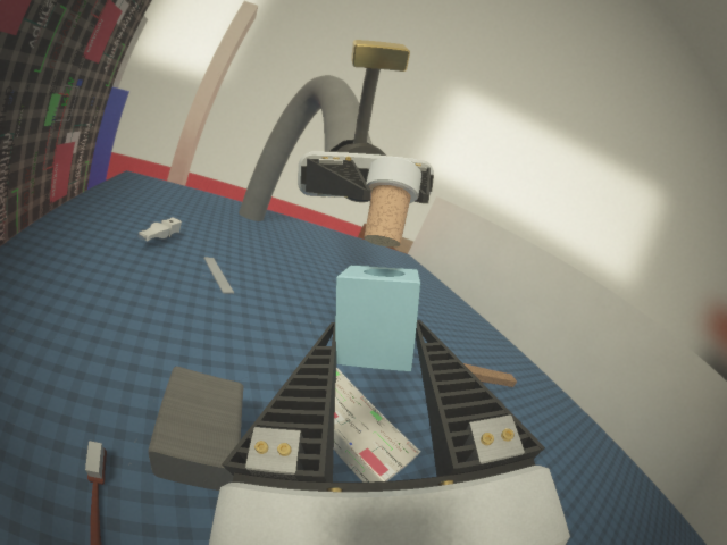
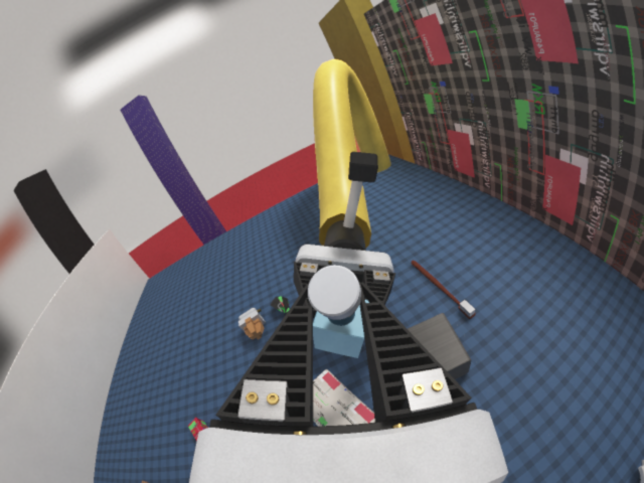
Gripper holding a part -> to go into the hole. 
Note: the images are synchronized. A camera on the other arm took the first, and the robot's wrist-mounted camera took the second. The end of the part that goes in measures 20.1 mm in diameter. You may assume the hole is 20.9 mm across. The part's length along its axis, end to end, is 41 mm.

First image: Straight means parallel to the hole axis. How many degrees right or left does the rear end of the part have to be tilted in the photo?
8° left.
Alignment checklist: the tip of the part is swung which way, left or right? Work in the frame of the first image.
left
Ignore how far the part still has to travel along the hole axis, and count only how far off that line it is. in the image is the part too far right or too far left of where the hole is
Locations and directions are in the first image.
too far left
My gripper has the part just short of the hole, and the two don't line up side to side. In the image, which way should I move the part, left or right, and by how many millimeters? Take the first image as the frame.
Right, 1.8 mm
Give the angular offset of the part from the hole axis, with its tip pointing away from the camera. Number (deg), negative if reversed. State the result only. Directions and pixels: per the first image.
-20
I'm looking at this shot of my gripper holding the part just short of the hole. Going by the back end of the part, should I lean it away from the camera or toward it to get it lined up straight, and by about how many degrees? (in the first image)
Toward the camera, 20°
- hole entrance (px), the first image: (384, 272)
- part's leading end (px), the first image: (382, 241)
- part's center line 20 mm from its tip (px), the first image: (389, 204)
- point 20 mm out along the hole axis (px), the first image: (386, 232)
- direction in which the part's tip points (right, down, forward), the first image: [-0.20, 0.97, -0.16]
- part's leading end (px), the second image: (344, 304)
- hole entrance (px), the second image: (340, 313)
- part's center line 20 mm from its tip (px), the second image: (339, 298)
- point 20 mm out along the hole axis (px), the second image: (342, 299)
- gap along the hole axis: 15.5 mm
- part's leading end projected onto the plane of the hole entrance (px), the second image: (343, 314)
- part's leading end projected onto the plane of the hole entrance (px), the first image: (380, 271)
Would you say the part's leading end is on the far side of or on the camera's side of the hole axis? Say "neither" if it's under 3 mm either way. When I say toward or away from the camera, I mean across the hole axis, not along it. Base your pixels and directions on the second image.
neither
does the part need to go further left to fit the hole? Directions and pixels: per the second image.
yes
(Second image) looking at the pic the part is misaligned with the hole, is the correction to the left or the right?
to the left
